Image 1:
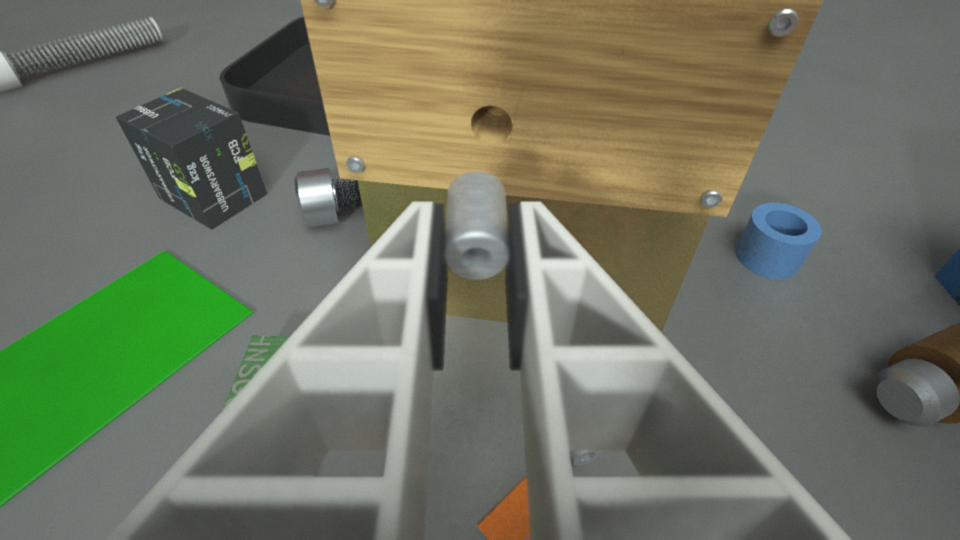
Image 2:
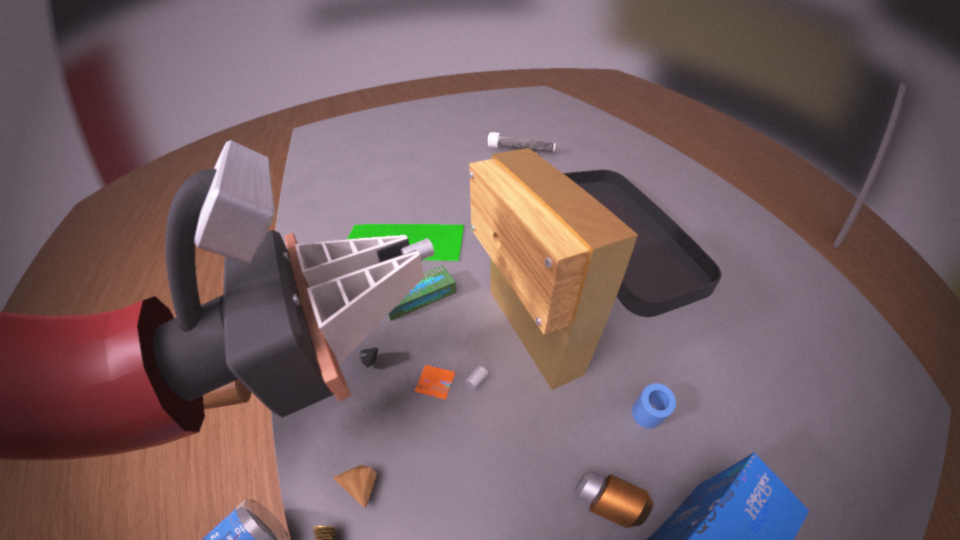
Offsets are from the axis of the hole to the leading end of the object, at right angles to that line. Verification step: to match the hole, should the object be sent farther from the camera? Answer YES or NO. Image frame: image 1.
YES
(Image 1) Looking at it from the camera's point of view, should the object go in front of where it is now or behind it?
behind
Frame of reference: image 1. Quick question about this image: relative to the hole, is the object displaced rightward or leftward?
It's displaced rightward.
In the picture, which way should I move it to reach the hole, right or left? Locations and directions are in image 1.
left
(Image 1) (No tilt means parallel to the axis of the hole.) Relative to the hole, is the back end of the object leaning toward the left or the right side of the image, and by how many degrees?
Toward the right side, 9 degrees
